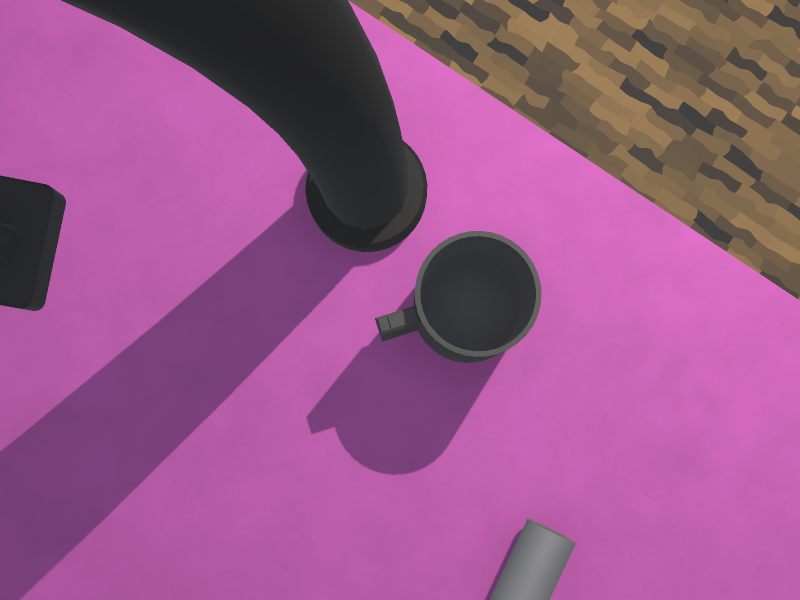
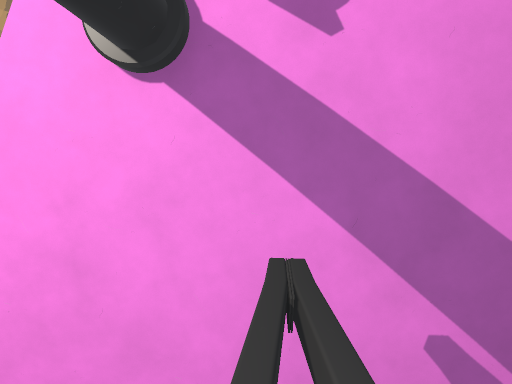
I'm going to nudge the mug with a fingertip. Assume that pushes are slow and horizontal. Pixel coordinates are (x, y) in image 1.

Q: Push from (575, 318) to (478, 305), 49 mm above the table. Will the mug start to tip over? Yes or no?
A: No
